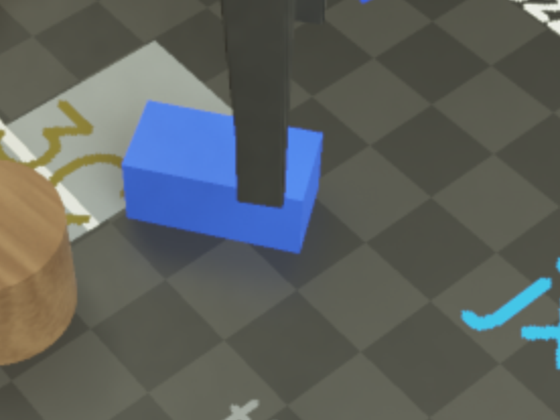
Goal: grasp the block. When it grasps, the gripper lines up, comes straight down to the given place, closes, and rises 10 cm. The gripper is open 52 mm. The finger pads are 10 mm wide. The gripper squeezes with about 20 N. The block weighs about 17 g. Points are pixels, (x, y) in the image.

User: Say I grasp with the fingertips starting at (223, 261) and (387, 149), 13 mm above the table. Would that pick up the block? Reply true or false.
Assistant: false
